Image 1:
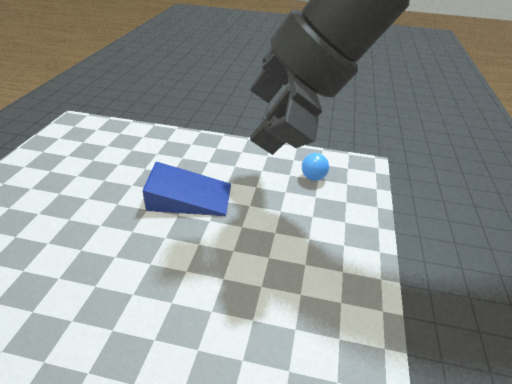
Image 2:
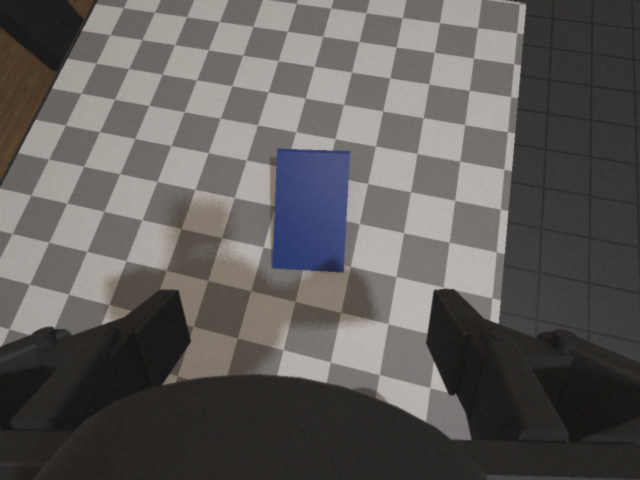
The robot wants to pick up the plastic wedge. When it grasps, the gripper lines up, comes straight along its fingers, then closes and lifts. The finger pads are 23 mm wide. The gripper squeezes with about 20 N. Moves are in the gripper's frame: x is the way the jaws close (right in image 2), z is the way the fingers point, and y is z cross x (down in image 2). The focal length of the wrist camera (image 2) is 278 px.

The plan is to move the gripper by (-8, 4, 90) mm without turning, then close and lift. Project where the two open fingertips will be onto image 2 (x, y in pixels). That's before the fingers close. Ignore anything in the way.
(241, 237) and (371, 236)

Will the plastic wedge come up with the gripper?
No.

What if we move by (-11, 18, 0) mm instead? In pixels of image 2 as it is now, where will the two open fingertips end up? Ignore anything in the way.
(167, 354) and (393, 356)

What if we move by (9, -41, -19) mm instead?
(150, 227) and (519, 222)
